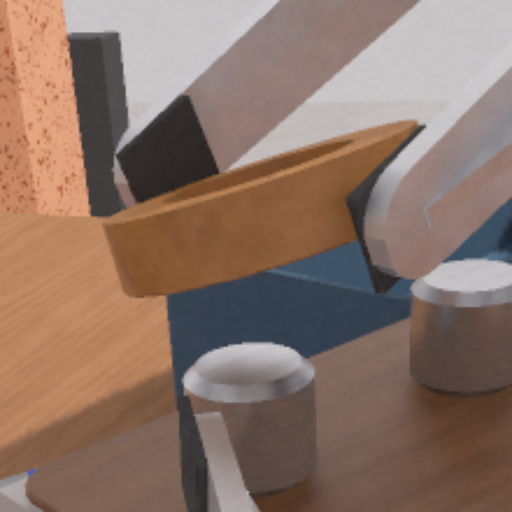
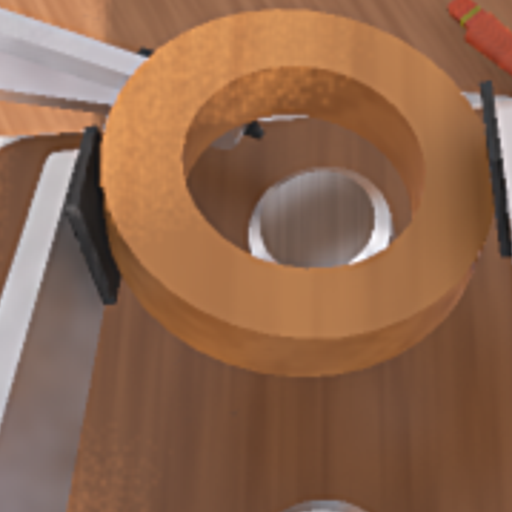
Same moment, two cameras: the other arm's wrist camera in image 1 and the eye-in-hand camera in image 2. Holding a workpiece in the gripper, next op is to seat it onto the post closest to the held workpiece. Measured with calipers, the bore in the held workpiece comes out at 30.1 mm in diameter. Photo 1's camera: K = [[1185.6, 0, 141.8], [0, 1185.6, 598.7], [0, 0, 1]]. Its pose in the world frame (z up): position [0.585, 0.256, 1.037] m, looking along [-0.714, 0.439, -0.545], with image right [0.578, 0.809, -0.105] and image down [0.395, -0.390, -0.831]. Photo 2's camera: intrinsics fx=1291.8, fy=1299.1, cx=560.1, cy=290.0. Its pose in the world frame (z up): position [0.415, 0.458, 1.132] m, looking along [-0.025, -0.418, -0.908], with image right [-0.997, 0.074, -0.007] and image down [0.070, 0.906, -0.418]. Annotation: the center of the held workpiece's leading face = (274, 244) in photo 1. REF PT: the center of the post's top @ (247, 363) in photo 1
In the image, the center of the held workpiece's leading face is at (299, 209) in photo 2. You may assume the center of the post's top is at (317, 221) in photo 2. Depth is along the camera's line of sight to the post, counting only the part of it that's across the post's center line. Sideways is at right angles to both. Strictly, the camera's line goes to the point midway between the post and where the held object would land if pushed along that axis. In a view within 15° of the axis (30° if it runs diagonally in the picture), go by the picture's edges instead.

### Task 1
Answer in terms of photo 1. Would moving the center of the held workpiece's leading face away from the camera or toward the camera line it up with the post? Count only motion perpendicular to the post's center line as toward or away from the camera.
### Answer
toward

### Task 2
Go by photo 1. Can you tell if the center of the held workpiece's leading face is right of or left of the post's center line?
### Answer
right

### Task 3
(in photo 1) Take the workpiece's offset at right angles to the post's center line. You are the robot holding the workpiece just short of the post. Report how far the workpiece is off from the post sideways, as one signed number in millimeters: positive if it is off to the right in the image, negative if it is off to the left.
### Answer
+5 mm

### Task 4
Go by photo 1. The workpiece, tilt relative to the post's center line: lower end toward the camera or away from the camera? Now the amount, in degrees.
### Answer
toward, 10.1°

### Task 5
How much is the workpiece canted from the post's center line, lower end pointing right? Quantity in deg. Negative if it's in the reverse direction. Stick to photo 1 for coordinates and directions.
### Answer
12.2

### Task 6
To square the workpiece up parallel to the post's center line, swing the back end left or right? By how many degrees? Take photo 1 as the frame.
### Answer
right, 12.2°
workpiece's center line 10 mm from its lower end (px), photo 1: (257, 179)
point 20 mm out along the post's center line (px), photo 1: (240, 237)
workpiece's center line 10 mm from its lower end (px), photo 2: (306, 167)
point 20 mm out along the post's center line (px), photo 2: (290, 151)
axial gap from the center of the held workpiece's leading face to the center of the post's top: 17 mm
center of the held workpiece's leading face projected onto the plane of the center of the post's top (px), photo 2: (321, 265)
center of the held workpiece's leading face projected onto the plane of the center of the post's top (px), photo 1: (279, 348)

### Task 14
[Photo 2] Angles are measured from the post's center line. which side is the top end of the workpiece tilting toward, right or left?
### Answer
right

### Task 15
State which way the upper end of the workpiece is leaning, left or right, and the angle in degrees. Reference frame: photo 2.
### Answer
Right, 15.7 degrees
